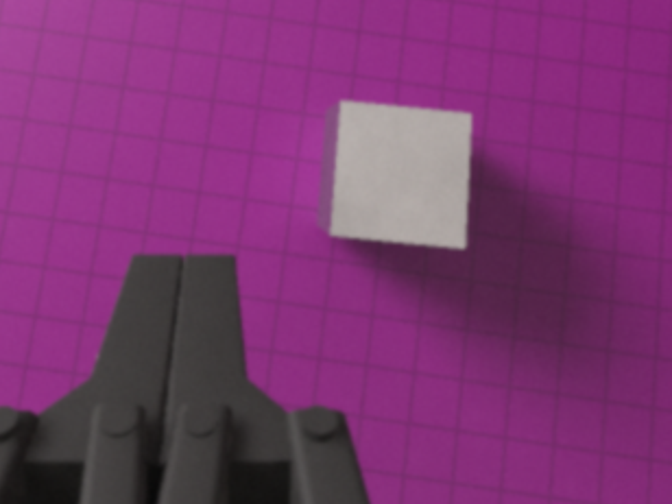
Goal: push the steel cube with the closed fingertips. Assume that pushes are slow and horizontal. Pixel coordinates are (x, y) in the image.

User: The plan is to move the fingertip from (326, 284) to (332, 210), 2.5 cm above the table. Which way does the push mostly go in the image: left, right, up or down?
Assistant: up

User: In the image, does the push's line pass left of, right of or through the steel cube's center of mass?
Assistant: Left of it

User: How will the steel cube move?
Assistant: It slides, and turns clockwise by about 15° (seen from above).
